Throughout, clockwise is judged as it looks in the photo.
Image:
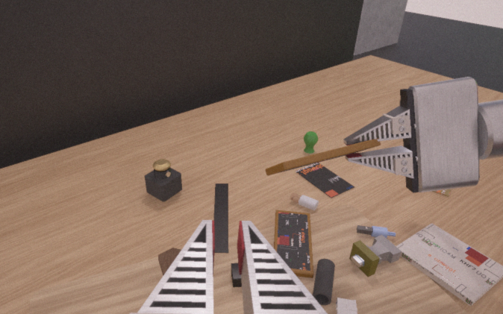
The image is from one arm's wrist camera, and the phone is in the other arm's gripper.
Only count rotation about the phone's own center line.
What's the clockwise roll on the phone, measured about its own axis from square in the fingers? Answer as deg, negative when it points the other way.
-20
